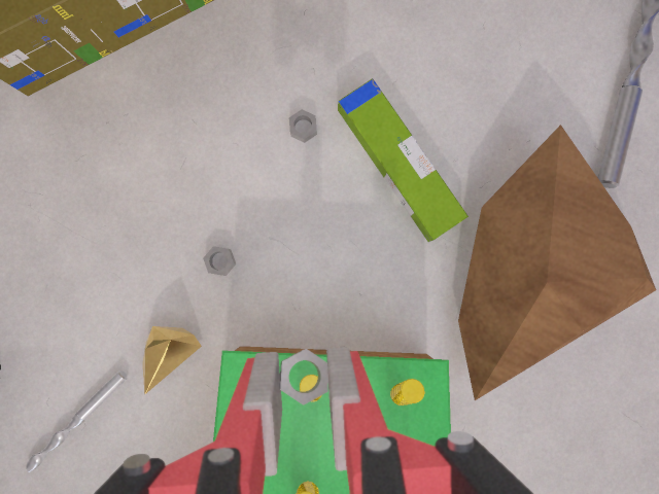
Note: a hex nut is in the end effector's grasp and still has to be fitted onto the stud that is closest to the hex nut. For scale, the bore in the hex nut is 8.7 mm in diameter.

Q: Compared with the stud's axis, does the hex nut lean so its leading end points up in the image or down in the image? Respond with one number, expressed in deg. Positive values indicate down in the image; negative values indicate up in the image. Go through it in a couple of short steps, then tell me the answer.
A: Leading end at (302, 375)
10 mm back along its center line: (306, 377)
If it were straight, that would be at (301, 372)
The difference has a component of 4.1 px down in the image
At about 3.88 px/mm, that's 4.1 / 3.88 = 1.1 mm
Its tail end leans asin(1.1 / 10) = 6° that way, so its leading end points up in the image
Answer: -6
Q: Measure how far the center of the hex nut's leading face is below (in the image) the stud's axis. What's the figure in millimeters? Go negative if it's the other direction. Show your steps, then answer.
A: Leading end at (302, 375), stud at (311, 386)
Gap along the axis ≈ 24.7 mm
Pushed straight on, it lands at (305, 381)
Its miss has a component of 5.0 px up in the image
Scale that way ≈ 3.16 px/mm
Offset = 5.0 / 3.16 = 1.6 mm
Answer: -1.6
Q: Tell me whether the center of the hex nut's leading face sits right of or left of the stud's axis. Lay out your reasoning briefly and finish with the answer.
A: Leading end at (302, 375), stud at (311, 386)
Gap along the axis ≈ 24.7 mm
Pushed straight on, it lands at (305, 381)
Its miss has a component of 6.1 px left
Scale that way ≈ 3.06 px/mm
Offset = 6.1 / 3.06 = 2.0 mm
Answer: Left
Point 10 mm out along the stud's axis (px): (310, 384)
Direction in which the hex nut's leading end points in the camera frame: [-0.13, 0.21, 0.97]
